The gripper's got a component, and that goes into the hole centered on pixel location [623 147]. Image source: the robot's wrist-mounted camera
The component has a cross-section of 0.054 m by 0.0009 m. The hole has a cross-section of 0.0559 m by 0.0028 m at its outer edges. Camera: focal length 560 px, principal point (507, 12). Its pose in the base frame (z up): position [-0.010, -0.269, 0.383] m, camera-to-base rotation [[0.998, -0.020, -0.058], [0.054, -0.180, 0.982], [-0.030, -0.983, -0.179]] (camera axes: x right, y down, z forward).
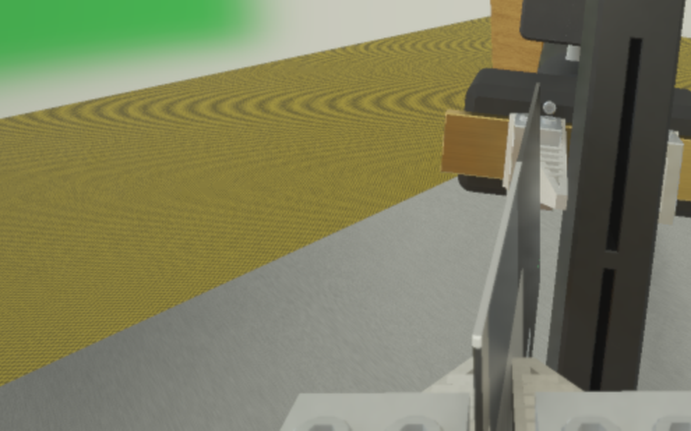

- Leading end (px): (538, 184)
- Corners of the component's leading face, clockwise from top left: (536, 88), (540, 88), (540, 276), (536, 276)
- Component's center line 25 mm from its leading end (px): (530, 240)
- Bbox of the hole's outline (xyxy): [606, 38, 642, 252]
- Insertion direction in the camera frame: [0.06, -0.08, 1.00]
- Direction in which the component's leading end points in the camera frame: [0.12, -0.16, 0.98]
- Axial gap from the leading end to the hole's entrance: 2.4 mm
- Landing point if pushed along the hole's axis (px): (538, 181)
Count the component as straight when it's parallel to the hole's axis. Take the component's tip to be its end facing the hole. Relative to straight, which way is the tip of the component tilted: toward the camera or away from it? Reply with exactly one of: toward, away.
toward
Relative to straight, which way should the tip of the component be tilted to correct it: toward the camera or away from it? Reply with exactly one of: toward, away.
away
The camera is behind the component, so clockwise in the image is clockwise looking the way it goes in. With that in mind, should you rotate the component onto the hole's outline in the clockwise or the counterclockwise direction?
Rotate it in the clockwise direction.
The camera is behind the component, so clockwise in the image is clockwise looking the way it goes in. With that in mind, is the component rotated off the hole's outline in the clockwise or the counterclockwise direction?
It's rotated off in the counterclockwise direction.
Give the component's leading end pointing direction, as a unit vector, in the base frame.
[0.07, 1.00, -0.02]
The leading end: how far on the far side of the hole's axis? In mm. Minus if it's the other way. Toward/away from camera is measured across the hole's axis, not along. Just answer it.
4.7
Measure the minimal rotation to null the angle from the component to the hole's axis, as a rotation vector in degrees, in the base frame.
[-5, 0, 4]
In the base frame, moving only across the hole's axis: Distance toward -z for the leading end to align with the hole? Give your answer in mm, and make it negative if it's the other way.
-8.9
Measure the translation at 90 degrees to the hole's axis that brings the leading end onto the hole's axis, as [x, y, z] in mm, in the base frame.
[22.0, 0.9, 8.9]
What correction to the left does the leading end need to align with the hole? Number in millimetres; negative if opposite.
-23.3
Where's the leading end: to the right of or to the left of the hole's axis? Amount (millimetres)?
23.3 mm left
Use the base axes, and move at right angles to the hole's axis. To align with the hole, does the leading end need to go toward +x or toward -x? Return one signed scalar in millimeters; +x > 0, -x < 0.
22.0
